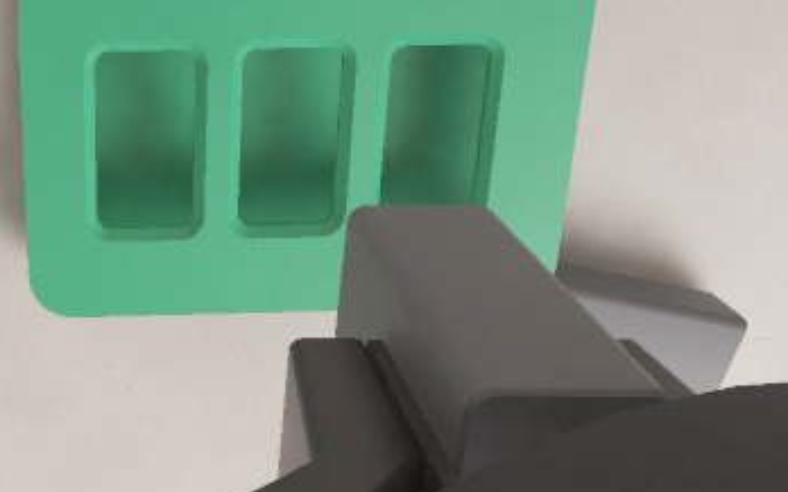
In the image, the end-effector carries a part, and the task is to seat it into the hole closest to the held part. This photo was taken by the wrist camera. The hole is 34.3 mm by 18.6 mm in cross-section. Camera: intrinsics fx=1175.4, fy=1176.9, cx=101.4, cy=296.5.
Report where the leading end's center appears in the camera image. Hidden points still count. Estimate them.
(405, 331)
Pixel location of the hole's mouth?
(291, 141)
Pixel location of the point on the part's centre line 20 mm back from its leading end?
(454, 412)
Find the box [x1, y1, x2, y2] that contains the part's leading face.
[325, 207, 492, 445]
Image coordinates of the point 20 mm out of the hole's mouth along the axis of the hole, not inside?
(312, 173)
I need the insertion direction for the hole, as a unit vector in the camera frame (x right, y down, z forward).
[-0.03, -0.39, 0.92]
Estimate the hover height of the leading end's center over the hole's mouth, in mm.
82.3
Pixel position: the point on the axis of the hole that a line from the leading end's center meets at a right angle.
(412, 325)
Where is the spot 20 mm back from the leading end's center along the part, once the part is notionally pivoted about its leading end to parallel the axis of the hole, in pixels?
(455, 410)
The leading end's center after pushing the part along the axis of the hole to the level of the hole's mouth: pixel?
(286, 146)
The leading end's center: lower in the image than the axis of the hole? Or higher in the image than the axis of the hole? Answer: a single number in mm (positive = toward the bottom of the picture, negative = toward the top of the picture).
0.9
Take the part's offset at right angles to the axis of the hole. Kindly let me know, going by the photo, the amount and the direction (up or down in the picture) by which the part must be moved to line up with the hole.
Up, 0.9 mm
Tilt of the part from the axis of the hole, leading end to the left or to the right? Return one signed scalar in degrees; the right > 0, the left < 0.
0
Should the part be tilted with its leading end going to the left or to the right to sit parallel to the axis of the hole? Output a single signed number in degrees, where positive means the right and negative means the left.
0
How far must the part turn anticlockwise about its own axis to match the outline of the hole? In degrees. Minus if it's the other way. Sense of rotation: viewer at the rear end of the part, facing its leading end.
2
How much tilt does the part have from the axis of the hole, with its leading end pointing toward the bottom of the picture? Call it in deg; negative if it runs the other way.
-1
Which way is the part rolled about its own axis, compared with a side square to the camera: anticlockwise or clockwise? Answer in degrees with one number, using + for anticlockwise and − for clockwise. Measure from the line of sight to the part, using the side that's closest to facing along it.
-34
